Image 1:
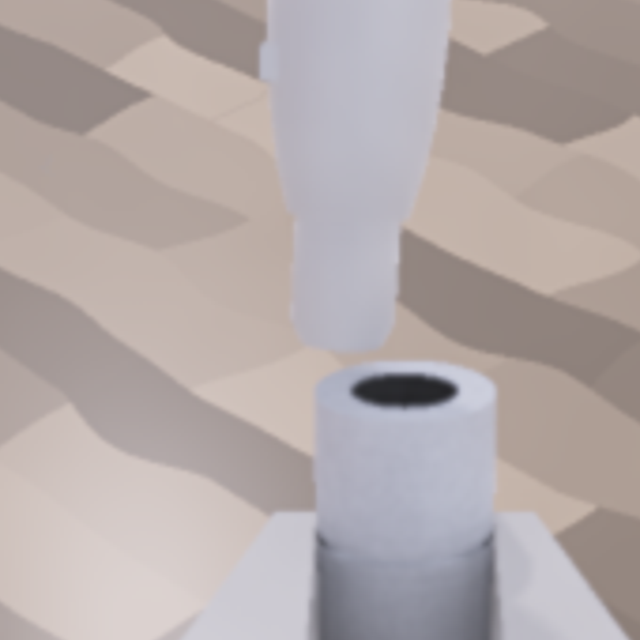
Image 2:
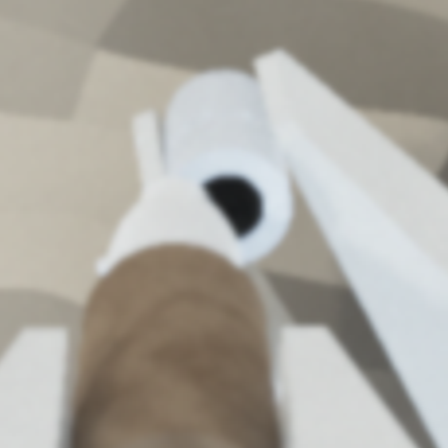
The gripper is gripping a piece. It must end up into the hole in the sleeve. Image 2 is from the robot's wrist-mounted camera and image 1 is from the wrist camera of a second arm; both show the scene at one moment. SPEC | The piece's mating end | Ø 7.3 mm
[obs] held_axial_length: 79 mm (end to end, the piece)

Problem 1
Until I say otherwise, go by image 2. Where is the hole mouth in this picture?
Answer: (228, 207)
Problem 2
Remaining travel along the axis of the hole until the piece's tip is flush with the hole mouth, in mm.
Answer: 2 mm
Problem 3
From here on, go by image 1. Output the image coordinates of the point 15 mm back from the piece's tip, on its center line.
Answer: (352, 127)
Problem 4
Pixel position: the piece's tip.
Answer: (341, 343)
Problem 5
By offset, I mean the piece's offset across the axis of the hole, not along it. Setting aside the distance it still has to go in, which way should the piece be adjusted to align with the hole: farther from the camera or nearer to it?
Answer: Nearer
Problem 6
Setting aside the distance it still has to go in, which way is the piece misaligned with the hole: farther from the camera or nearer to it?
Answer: Farther
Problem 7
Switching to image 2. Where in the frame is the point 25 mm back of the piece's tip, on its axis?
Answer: (174, 283)
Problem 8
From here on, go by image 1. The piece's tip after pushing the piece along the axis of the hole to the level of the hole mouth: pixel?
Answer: (341, 374)
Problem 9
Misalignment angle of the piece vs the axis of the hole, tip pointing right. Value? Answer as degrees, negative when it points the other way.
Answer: -4
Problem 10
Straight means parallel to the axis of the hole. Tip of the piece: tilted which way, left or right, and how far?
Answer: 4° to the left
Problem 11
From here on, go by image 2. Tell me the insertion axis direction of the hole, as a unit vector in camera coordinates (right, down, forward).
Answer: [-0.04, -0.42, 0.91]
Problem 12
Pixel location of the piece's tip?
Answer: (174, 208)
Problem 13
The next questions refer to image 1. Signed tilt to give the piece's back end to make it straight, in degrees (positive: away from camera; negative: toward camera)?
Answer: -7°
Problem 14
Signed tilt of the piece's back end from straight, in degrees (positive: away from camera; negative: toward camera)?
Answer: +7°
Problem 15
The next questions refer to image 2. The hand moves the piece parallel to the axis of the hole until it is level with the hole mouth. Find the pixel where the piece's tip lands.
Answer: (174, 199)
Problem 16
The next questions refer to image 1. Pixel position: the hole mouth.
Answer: (404, 390)
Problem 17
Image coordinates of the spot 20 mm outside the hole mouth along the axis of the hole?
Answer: (404, 101)
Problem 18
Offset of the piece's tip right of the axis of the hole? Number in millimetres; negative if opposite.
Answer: -4
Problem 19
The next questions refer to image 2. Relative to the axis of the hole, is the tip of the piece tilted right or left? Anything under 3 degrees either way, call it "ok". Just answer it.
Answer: ok
